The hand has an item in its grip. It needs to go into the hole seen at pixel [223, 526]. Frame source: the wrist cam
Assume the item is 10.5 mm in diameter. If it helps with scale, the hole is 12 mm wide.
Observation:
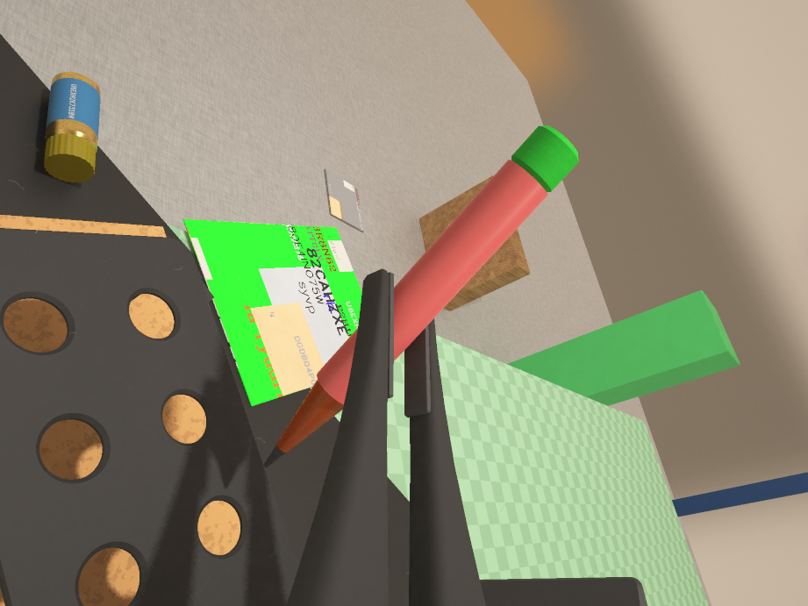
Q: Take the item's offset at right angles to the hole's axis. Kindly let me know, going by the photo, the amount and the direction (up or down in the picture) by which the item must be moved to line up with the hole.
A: Down, 9.6 mm

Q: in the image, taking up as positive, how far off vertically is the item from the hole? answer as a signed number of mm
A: +9.6 mm

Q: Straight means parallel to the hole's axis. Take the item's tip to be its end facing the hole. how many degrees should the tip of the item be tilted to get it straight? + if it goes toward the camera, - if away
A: -13°

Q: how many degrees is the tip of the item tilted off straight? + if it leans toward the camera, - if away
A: +13°

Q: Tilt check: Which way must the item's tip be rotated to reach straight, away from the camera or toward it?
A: The tip must be rotated 13° away from the camera.

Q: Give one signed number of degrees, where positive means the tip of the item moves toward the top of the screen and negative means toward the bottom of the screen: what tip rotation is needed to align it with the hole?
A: 25

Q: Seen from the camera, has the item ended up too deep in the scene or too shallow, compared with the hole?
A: Too deep

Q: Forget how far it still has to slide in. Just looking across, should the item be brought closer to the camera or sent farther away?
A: closer
